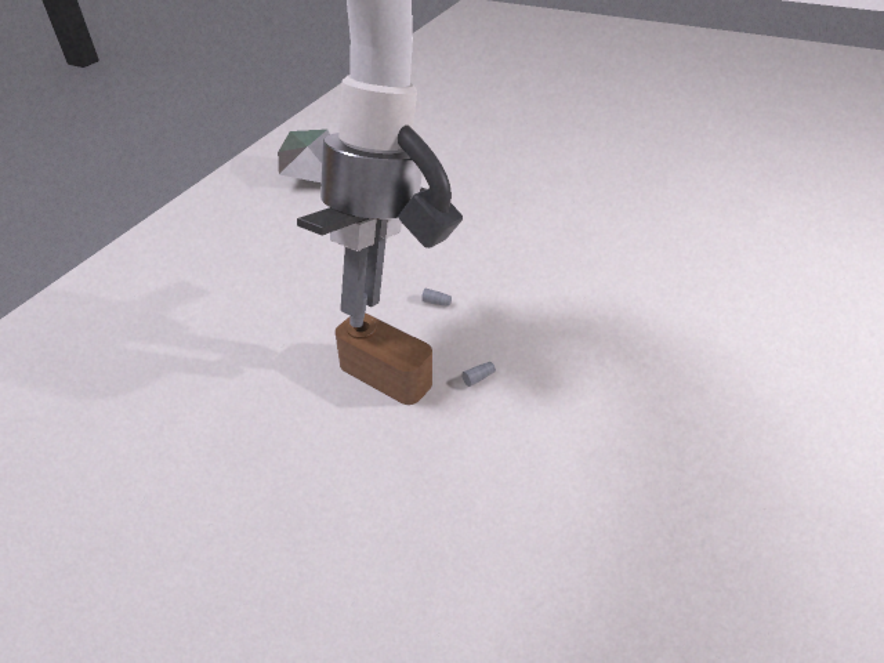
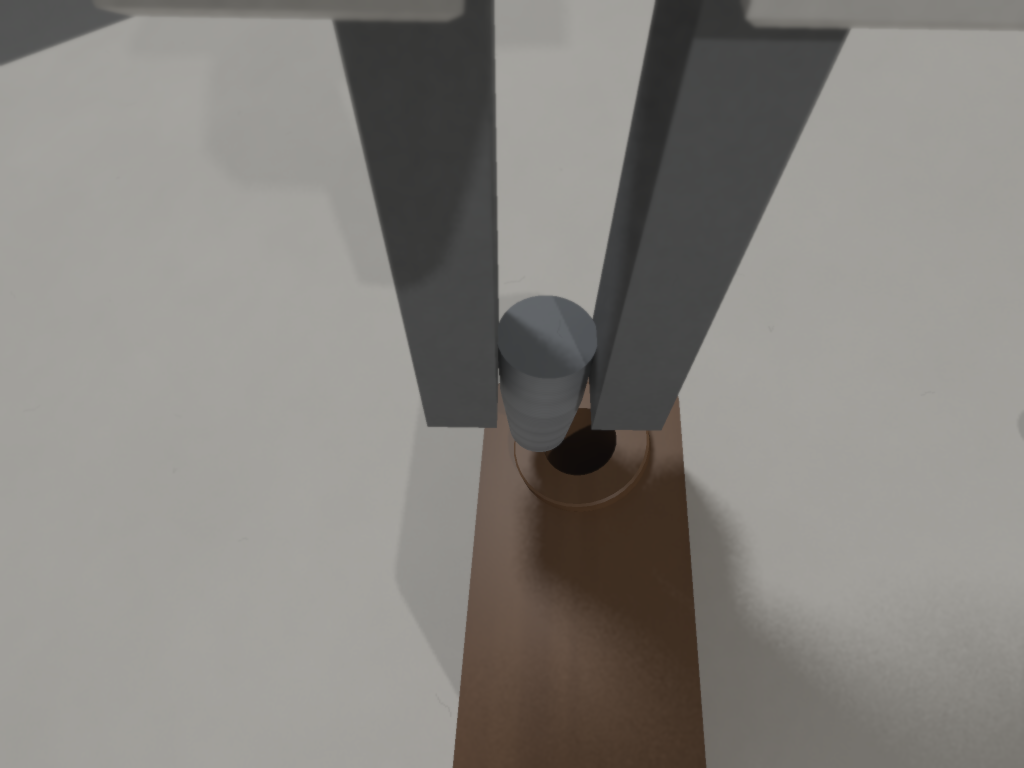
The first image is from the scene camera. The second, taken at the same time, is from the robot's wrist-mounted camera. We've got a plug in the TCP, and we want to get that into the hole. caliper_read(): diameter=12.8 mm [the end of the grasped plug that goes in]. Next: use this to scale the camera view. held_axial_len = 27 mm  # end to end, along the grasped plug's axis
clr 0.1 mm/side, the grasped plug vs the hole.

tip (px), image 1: (356, 324)
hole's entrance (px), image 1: (361, 326)
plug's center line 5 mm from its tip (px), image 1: (356, 319)
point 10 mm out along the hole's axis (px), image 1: (360, 317)
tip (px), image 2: (538, 425)
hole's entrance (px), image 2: (579, 440)
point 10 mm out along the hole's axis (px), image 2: (569, 415)
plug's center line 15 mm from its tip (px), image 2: (542, 380)
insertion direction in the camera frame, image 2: [0.25, 0.49, 0.84]
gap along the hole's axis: 7 mm
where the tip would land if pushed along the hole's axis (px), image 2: (546, 442)
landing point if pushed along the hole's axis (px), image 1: (357, 330)

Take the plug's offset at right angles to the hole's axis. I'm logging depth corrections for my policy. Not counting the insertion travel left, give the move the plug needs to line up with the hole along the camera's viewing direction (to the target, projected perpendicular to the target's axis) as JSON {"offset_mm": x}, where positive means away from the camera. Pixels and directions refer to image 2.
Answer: {"offset_mm": -2}

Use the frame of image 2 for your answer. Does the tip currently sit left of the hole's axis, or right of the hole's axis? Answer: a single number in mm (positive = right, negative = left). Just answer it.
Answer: -5

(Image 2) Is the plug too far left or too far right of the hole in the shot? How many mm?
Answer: Left, 5 mm

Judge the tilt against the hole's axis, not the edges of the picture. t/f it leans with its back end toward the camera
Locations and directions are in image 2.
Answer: true

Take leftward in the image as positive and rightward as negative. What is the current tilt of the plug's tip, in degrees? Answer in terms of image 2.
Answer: 14°

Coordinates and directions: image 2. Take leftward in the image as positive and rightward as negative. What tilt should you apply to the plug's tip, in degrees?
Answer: -14°

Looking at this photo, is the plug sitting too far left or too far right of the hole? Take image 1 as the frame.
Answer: It's sitting too far left.

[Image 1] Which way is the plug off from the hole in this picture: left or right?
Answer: left
